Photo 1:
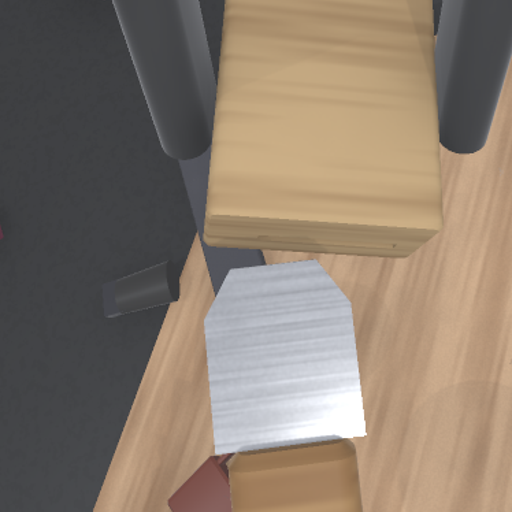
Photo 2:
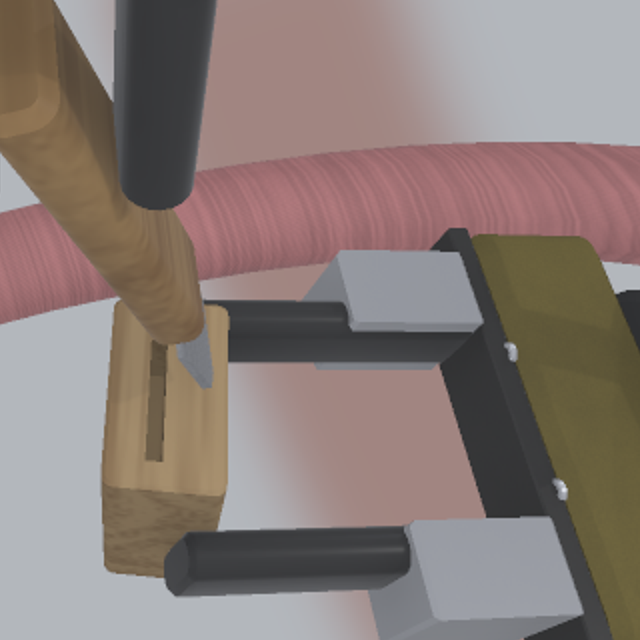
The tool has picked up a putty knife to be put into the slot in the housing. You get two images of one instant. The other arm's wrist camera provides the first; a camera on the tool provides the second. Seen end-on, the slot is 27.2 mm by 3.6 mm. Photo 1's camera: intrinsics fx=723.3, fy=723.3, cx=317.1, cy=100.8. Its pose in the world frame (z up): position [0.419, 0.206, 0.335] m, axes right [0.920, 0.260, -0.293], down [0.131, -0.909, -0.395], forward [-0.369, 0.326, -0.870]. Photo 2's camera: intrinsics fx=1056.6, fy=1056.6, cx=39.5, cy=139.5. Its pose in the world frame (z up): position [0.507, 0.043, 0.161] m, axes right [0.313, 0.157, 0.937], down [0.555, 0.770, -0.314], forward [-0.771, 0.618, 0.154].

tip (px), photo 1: (273, 264)
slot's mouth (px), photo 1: (327, 241)
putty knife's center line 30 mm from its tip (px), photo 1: (291, 443)
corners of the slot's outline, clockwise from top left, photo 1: (258, 235), (397, 244), (392, 248), (256, 239)
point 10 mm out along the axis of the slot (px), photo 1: (326, 294)
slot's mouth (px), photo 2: (156, 398)
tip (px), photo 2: (206, 338)
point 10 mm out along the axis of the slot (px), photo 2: (158, 378)
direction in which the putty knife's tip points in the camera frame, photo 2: [0.33, 0.45, 0.83]
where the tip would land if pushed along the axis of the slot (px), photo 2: (204, 353)
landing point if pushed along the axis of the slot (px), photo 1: (275, 225)

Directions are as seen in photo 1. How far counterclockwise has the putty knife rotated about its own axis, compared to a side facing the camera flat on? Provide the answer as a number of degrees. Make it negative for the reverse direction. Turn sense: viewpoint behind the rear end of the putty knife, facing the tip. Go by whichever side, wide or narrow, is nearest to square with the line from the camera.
+2

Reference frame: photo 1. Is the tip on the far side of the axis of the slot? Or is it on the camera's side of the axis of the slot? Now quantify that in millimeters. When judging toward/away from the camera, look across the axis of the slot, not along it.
camera's side, 11.2 mm

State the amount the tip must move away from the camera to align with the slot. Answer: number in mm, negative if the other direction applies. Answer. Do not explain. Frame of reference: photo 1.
+11.2

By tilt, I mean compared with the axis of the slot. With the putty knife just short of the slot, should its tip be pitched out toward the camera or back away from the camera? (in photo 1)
Back away from the camera

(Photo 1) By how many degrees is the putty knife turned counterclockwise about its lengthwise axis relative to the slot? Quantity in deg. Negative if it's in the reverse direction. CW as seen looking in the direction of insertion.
+8

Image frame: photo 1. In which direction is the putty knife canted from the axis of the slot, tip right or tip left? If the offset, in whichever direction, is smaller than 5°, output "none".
left

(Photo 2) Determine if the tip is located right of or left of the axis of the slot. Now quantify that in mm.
right, 9.0 mm

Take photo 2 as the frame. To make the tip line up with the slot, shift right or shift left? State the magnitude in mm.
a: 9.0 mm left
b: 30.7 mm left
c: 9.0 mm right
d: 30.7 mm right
a
